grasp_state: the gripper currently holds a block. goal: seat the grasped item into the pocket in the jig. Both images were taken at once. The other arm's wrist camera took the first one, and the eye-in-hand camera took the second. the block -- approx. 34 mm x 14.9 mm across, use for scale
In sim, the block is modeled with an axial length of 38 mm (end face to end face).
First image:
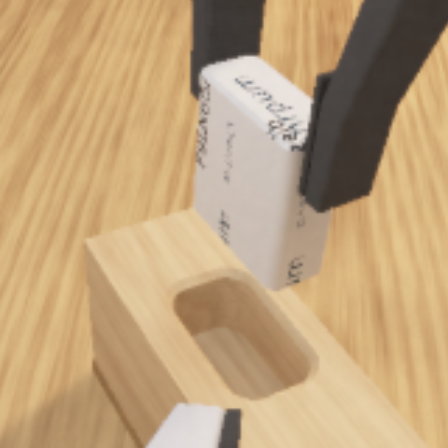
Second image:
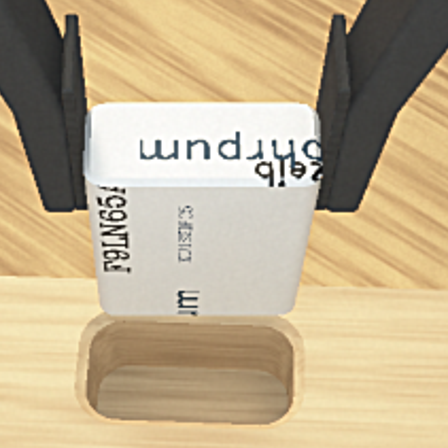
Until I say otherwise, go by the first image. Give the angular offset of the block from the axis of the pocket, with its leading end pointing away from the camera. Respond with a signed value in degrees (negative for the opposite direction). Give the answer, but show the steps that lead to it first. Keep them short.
Leading end at (255, 239)
30 mm back along its center line: (268, 129)
If it were straight, that would be at (267, 126)
The difference has a component of 2.8 px closer to the camera
At about 2.55 px/mm, that's 2.8 / 2.55 = 1.1 mm
Its back end leans asin(1.1 / 30) = 2° that way, so its leading end points farther from the camera
Answer: 2
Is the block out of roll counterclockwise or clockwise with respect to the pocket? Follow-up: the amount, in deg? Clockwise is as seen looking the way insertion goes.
3° counterclockwise
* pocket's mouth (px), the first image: (239, 329)
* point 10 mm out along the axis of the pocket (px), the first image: (242, 301)
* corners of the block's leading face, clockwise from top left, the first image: (194, 207), (240, 191), (320, 272), (271, 293)
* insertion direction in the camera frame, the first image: [-0.11, 0.73, 0.67]
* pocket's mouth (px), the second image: (190, 367)
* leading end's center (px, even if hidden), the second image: (196, 281)
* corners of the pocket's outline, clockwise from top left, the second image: (91, 315), (295, 321), (294, 422), (81, 414)
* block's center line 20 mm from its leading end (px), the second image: (199, 213)
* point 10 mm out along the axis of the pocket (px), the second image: (189, 342)
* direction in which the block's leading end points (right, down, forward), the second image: [0.00, 0.41, 0.91]
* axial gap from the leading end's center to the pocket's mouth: 30.9 mm
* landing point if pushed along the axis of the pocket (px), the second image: (198, 365)
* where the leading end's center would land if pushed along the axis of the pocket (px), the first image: (244, 332)
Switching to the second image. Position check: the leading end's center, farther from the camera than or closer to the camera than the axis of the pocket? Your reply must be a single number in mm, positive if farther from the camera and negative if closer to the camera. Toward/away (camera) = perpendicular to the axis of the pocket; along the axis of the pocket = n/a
0.4
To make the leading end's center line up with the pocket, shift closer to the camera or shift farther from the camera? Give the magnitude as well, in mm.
0.4 mm closer
